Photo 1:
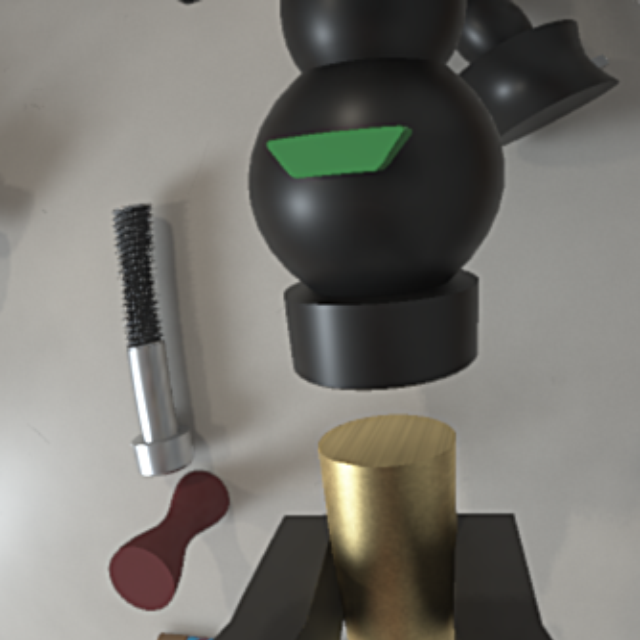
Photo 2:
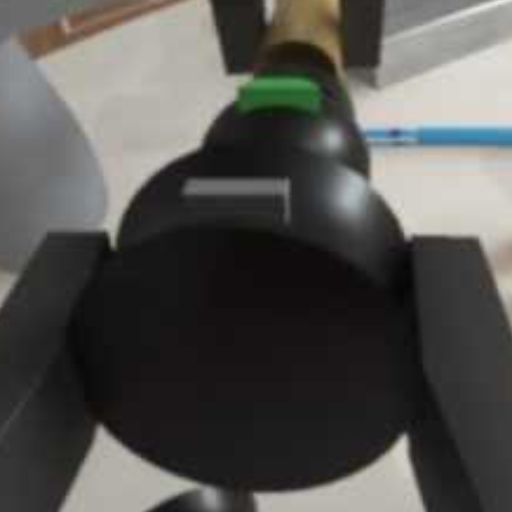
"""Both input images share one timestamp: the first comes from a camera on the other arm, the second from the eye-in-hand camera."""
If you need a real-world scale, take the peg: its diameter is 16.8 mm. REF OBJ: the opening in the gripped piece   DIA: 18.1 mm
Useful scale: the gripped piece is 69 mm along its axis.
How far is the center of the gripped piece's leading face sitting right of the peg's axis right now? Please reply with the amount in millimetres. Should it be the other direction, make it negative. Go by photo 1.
0
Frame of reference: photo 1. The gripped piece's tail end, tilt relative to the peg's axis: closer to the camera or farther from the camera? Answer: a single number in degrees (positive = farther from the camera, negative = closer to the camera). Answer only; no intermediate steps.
-6
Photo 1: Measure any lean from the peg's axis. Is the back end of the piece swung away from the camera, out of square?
No
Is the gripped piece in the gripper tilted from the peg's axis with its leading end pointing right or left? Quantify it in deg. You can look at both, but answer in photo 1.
right, 1°
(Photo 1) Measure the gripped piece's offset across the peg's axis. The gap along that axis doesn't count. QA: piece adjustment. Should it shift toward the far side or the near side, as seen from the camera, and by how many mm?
Near side, 4 mm
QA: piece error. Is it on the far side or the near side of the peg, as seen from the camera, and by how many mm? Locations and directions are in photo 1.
Far side, 4 mm
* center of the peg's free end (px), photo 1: [386, 437]
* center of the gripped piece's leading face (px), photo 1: [385, 355]
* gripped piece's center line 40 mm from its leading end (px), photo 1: [373, 21]
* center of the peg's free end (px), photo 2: [296, 80]
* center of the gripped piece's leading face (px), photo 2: [295, 120]
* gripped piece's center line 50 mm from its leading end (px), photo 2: [261, 275]
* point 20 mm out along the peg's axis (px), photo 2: [287, 129]
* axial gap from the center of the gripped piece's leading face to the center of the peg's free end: 9 mm
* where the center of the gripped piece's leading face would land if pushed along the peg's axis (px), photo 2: [298, 97]
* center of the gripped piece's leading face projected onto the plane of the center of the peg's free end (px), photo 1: [389, 426]
